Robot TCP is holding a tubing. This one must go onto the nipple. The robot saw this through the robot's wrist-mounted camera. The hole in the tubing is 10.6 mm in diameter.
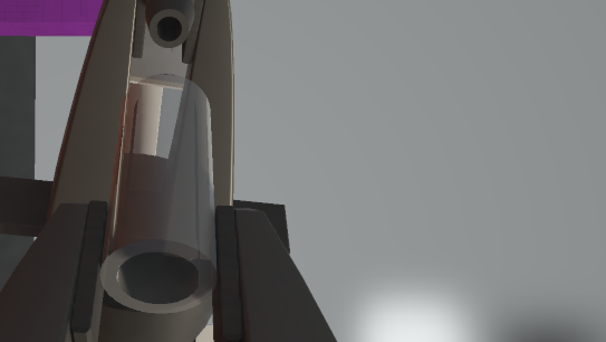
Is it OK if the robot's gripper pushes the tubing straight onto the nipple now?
Yes. It's lined up and straight, so slide it straight on.
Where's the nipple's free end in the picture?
(169, 29)
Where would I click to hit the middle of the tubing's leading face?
(165, 113)
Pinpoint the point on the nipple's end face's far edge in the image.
(168, 48)
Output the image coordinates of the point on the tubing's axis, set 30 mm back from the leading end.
(159, 247)
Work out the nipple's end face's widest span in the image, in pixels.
40 px
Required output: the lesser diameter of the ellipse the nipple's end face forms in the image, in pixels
39 px
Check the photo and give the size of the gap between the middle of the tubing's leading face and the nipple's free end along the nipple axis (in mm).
28 mm
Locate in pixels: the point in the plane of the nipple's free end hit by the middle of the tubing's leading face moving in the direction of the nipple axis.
(169, 29)
